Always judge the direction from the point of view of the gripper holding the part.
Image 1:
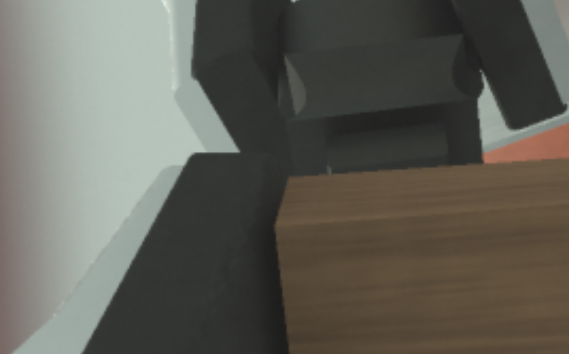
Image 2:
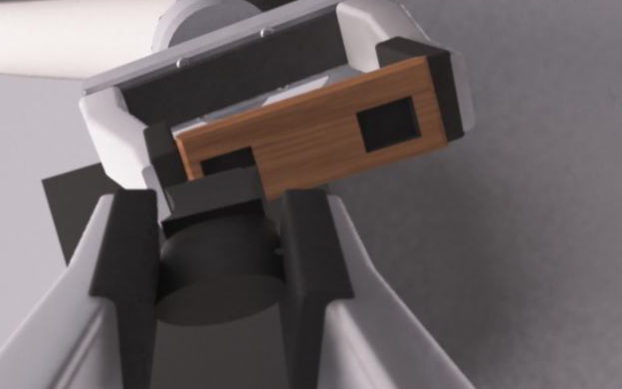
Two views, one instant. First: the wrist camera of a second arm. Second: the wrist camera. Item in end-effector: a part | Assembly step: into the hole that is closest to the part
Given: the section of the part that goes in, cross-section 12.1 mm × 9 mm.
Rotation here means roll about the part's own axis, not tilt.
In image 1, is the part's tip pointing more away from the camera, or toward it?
Toward
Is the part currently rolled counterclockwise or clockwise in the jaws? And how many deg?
Counterclockwise, 15.7°
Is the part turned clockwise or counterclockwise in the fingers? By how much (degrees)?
Counterclockwise, 15.7°
